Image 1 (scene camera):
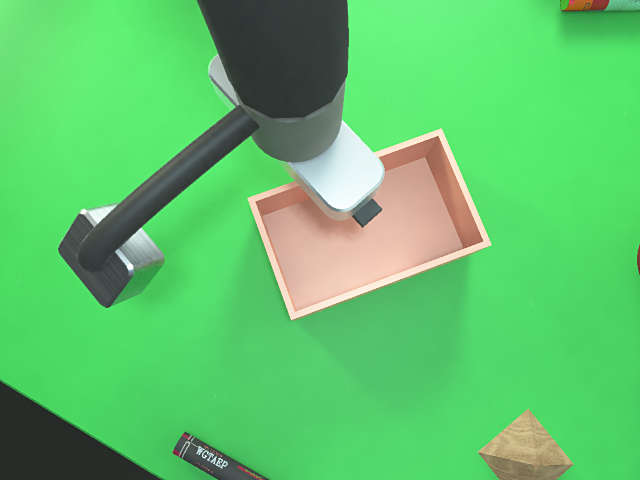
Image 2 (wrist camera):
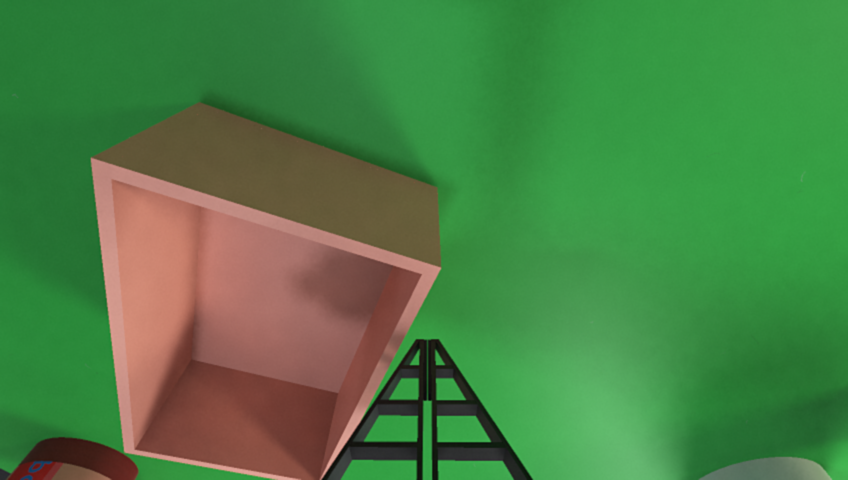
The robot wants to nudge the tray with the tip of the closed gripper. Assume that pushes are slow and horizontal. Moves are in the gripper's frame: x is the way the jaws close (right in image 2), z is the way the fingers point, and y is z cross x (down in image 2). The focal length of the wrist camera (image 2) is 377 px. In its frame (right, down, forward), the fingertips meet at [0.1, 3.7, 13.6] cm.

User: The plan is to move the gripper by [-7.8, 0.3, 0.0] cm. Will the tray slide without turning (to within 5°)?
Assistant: No

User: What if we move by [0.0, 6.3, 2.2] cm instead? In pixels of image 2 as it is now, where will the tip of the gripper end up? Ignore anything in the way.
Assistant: [427, 393]
